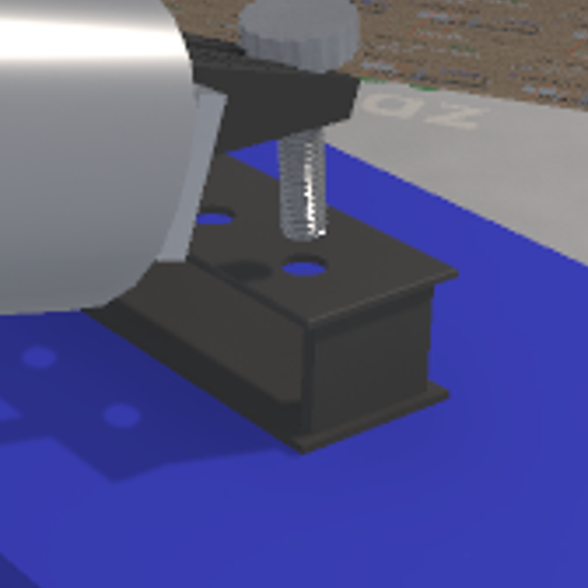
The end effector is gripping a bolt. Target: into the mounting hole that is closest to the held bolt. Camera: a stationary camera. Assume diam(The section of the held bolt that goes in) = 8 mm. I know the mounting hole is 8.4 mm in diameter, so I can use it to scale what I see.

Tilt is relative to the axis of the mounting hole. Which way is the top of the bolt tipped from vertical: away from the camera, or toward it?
toward
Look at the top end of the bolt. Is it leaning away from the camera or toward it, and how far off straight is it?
Toward the camera, 6 degrees
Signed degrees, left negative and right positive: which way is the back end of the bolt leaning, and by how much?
-3°
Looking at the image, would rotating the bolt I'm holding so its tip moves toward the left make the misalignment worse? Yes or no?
No
